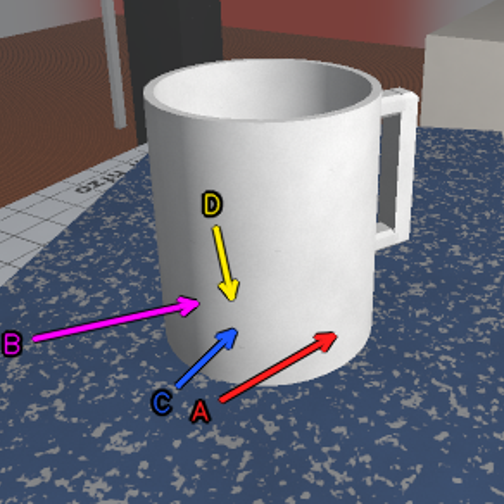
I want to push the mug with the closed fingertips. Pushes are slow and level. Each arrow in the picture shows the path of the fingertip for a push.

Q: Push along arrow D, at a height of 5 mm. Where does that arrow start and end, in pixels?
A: From (216, 228) to (231, 297)

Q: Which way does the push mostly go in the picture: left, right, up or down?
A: down

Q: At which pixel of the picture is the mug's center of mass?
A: (279, 223)

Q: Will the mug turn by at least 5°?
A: Yes
